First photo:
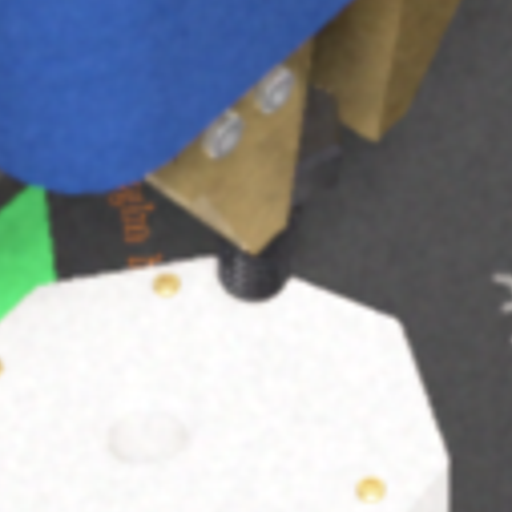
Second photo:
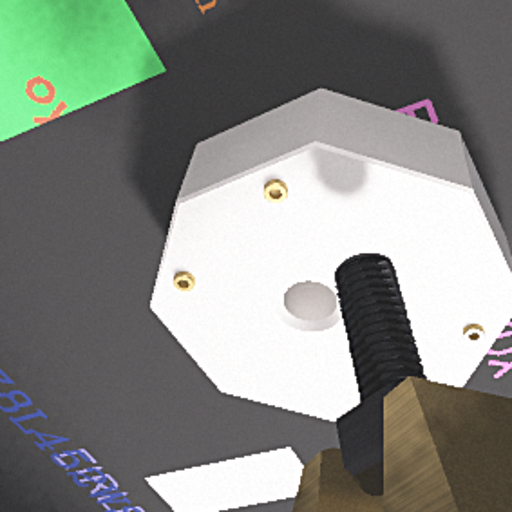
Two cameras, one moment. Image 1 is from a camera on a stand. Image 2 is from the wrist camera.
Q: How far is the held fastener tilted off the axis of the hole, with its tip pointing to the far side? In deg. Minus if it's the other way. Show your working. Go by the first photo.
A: If it were straight, the held fastener would be seen about 49° from end-on
It's seen about 36° from end-on
Its tail end leans 49 - 36 = 13° to the near side, so its tip points to the far side
Answer: 13

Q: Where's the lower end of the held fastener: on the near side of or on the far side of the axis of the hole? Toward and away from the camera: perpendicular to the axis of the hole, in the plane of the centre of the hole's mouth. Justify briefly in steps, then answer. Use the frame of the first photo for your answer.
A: The first photo: tip at (252, 274), hole at (145, 428)
The second photo: tip at (363, 270), hole at (309, 306)
Let g be the gap along the axis, d the offset away from the first photo's camera, and s the offset to the right in the first photo
s ≈ 15.3 mm
In the first photo it looks 18.2 mm out along the axis: 0.72 g + 0.7 d - 0.02 s = 18.2
In the second photo it looks -6.3 mm out along the axis: 0.69 g - 0.66 d - 0.29 s = -6.3
Solving: g = 11.4 mm, d = 14.7 mm
Answer: far side

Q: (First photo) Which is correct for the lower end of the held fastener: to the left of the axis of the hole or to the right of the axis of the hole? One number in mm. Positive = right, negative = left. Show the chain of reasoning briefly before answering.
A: Tip at (252, 274), hole at (145, 428)
Gap along the axis ≈ 11.5 mm
Pushed straight in, it lands at (256, 339)
Its miss has a component of 117.9 px right
Scale that way ≈ 7.72 px/mm
Offset = 117.9 / 7.72 = 15.3 mm
Answer: 15.3

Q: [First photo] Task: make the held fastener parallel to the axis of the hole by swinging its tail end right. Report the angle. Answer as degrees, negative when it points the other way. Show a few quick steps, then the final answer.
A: Tip at (252, 274)
10 mm back along its center line: (259, 229)
If it were straight, that would be at (248, 216)
The difference has a component of 9.4 px right
At about 7.88 px/mm, that's 9.4 / 7.88 = 1.2 mm
Its tail end leans asin(1.2 / 10) = 7° that way, so its tip points left
Answer: -7
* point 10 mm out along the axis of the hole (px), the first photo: (140, 371)
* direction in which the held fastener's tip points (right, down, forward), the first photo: [-0.15, 0.60, 0.78]
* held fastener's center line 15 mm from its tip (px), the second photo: (383, 351)
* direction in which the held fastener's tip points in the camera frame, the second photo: [-0.12, -0.73, 0.68]
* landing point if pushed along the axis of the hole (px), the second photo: (363, 227)
